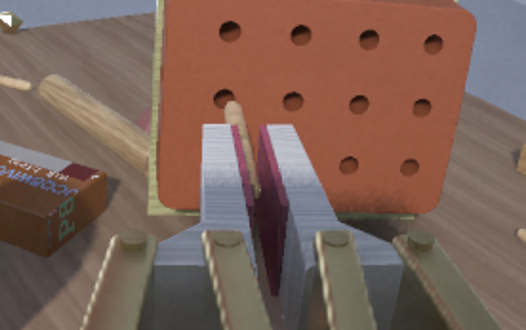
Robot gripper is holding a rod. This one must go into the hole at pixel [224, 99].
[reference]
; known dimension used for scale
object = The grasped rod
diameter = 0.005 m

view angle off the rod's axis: 23 degrees
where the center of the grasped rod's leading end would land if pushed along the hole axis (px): (222, 74)
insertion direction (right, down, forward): [-0.03, -0.47, 0.88]
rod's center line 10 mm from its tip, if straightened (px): (236, 121)
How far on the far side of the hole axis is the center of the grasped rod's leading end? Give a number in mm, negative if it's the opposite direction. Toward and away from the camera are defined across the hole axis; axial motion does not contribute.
-8
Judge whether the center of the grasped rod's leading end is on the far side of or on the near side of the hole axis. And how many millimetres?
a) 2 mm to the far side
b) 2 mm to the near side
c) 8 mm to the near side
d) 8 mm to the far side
c
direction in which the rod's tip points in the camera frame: [0.00, -0.47, 0.88]
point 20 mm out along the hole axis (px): (231, 125)
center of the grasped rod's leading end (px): (232, 106)
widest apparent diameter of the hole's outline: 22 px
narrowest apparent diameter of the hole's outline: 20 px
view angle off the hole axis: 23 degrees
